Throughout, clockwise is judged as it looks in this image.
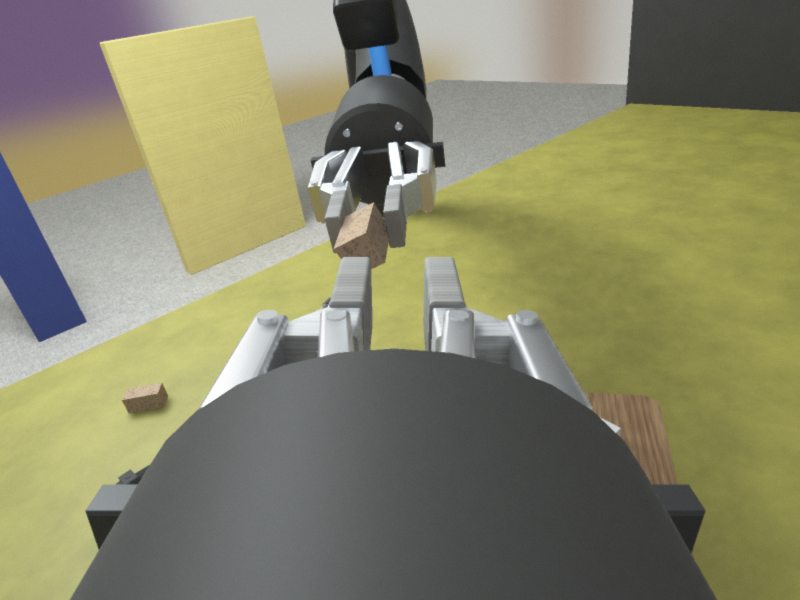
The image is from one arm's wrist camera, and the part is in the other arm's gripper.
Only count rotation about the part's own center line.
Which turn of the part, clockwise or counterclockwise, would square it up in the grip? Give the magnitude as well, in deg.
21.4 deg clockwise
